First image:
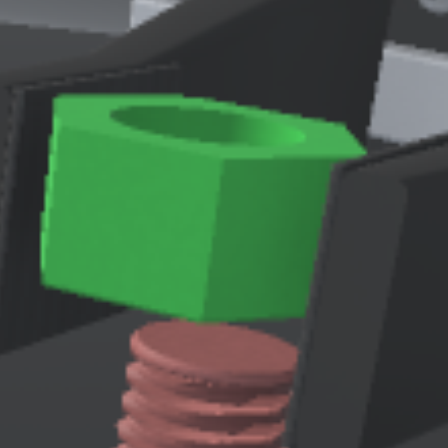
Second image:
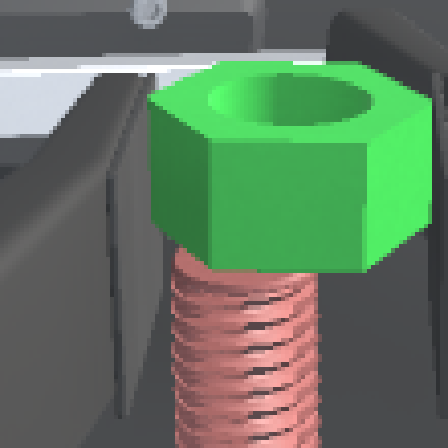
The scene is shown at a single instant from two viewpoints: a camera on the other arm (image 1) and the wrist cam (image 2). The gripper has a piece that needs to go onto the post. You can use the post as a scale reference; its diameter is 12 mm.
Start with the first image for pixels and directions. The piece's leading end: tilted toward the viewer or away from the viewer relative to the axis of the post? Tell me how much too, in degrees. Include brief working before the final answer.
If it were straight, the piece would be seen about 76° from end-on
It's seen about 76° from end-on
Its rear end leans 76 - 76 = 0°
Answer: 0 degrees
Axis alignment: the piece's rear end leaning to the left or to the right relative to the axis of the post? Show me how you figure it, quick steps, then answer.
Leading end at (187, 280)
10 mm back along its center line: (206, 128)
If it were straight, that would be at (211, 129)
The difference has a component of 4.4 px to the left
At about 15.71 px/mm, that's 4.4 / 15.71 = 0.3 mm
Its rear end leans asin(0.3 / 10) = 2° that way, so its leading end points to the right
Answer: Left
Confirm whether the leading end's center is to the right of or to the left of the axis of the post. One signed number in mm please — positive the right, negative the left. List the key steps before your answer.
Leading end at (187, 280), post at (220, 345)
Gap along the axis ≈ 3.3 mm
Pushed straight on, it lands at (179, 328)
Its miss has a component of 42.9 px to the left
Scale that way ≈ 15.35 px/mm
Offset = 42.9 / 15.35 = 2.8 mm
Answer: -2.8
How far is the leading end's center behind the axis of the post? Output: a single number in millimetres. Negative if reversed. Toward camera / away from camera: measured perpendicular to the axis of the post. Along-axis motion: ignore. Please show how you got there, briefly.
The first image: leading end at (187, 280), post at (220, 345)
The second image: leading end at (288, 223), post at (243, 256)
Let g be the gap along the axis, d the offset away from the first image's camera, and s the offset to the right in the first image
s ≈ -2.8 mm
In the first image it looks 3.9 mm out along the axis: 0.96 g + 0.27 d = 3.9
In the second image it looks 2.5 mm out along the axis: 0.92 g - 0.37 d - 0.14 s = 2.5
Solving: g = 3.3 mm, d = 2.6 mm
Answer: 2.6
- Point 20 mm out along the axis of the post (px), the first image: (271, 35)
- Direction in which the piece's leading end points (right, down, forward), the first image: [-0.10, 0.94, 0.33]
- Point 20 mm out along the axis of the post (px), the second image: (238, 12)
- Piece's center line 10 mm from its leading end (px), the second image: (290, 101)
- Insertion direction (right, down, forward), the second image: [0.00, 0.95, 0.30]
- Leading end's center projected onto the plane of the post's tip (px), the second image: (288, 262)
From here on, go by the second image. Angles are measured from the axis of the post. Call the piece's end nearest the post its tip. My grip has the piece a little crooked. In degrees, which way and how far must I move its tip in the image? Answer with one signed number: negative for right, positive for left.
-2°
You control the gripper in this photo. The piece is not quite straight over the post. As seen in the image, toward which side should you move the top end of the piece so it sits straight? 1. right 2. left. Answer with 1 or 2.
2
